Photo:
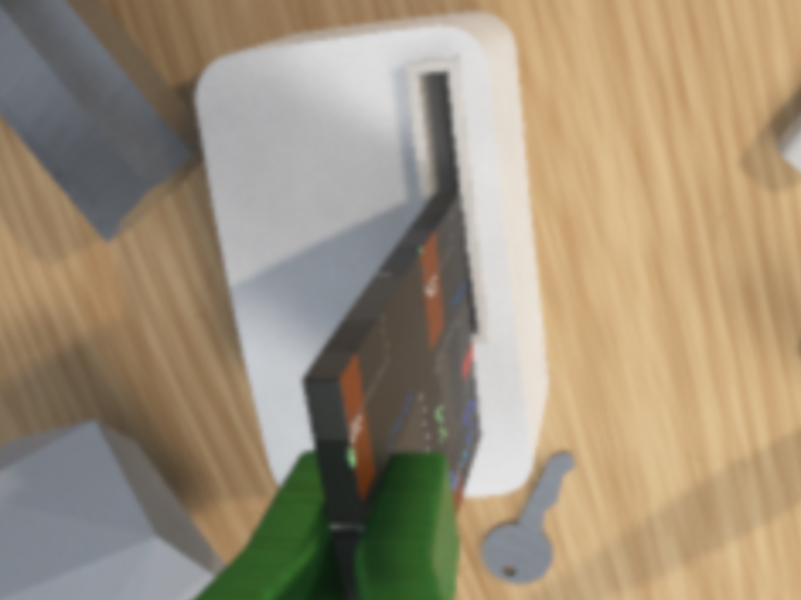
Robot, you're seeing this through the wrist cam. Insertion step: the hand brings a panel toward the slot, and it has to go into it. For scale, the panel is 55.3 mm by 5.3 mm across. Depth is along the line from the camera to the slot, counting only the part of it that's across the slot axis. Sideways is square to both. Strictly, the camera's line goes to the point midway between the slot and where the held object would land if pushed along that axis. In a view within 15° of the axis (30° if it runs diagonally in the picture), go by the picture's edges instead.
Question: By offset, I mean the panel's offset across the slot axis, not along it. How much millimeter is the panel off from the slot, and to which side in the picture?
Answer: 14 mm to the right
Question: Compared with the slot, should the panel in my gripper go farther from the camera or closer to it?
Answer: It should go closer to the camera.
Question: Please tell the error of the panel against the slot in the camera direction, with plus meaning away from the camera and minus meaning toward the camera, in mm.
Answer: +19 mm
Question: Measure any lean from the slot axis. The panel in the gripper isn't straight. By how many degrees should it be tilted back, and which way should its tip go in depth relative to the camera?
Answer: 2°, tip away from the camera
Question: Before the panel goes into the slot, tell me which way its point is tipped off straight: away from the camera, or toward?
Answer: Toward
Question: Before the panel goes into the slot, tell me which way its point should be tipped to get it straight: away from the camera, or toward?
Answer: Away
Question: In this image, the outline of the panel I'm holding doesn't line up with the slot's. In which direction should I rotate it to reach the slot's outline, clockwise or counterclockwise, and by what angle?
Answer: Counterclockwise, 3°.
